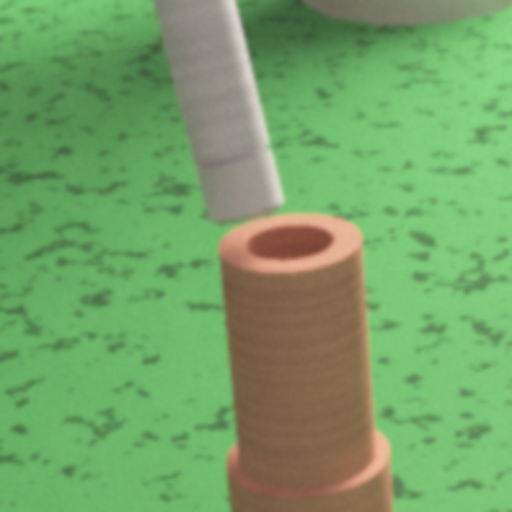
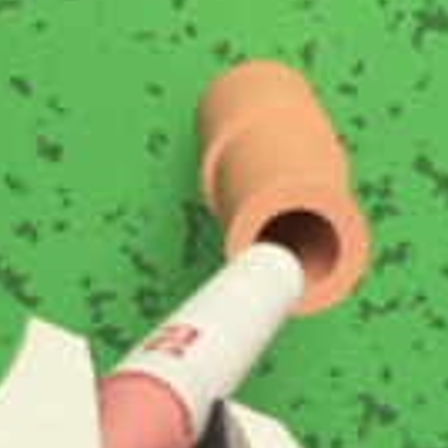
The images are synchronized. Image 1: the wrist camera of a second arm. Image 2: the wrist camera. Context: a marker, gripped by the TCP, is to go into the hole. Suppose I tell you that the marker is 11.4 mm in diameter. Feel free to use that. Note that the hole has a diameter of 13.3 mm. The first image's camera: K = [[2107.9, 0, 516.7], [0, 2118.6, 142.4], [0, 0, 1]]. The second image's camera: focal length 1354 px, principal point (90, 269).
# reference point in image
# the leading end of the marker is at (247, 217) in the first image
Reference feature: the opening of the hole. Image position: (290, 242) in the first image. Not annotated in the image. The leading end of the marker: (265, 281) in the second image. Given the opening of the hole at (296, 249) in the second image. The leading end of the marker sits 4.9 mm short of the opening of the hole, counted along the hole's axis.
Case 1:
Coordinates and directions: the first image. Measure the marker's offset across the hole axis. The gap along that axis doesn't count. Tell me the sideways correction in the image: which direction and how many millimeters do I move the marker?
Right, 5.9 mm

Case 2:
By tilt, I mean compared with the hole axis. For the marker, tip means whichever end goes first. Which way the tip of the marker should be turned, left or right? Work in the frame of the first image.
It should be turned to the left.

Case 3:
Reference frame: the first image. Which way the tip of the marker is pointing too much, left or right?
It points too much to the right.

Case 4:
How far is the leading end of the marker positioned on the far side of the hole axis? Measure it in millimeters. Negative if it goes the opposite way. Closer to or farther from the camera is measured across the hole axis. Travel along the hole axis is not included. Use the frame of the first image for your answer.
-0.6

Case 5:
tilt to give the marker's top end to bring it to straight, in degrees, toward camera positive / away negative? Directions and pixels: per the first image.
+15.9°

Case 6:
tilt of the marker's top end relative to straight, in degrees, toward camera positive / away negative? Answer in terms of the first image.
-15.9°
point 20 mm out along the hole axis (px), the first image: (279, 115)
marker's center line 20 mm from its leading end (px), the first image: (214, 84)
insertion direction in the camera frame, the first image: [0.04, 0.93, 0.36]
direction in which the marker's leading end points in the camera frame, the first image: [0.23, 0.97, 0.11]
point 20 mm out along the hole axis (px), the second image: (312, 300)
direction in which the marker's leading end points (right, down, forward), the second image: [0.29, -0.18, 0.94]
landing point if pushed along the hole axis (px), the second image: (263, 269)
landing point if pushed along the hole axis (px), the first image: (250, 247)
